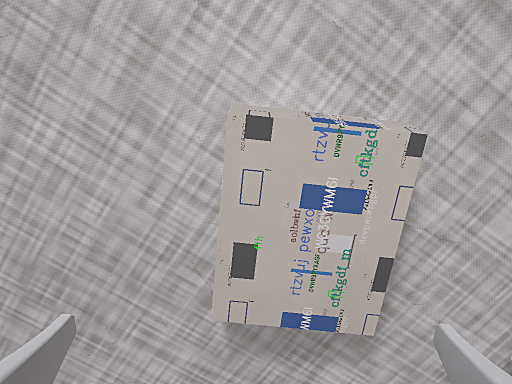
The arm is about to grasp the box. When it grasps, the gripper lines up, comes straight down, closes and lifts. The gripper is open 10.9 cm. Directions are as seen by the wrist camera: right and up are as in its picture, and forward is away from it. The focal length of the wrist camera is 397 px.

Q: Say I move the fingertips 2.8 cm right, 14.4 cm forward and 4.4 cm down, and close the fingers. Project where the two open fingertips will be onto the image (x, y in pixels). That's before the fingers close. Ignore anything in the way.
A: (216, 318) and (379, 322)

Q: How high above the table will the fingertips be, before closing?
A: 1.0 cm

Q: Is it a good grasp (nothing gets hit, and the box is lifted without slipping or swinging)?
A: No
